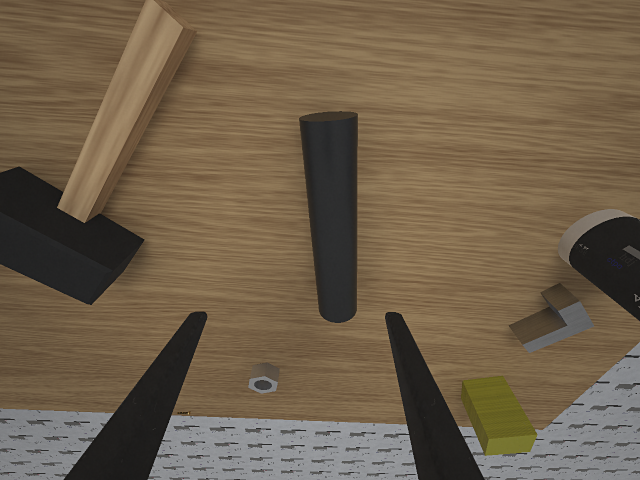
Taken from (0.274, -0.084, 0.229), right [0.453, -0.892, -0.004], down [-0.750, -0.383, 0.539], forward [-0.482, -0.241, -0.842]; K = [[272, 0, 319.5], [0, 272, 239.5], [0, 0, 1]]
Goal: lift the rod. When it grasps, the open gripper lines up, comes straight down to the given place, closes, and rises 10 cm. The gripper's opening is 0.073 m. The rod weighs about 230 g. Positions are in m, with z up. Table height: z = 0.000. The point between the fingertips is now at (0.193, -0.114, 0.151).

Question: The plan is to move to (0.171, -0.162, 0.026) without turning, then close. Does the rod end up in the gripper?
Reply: Yes

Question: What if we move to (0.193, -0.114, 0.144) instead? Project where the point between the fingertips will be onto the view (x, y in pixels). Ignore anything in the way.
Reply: (297, 302)

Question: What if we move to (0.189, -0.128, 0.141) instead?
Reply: (323, 311)

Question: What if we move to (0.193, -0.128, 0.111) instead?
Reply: (325, 266)

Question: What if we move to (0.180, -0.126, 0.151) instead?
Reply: (309, 341)

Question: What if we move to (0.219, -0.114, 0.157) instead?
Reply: (325, 281)

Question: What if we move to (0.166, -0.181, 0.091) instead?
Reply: (374, 302)

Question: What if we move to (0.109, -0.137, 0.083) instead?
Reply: (285, 323)

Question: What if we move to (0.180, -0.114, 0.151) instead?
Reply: (283, 333)
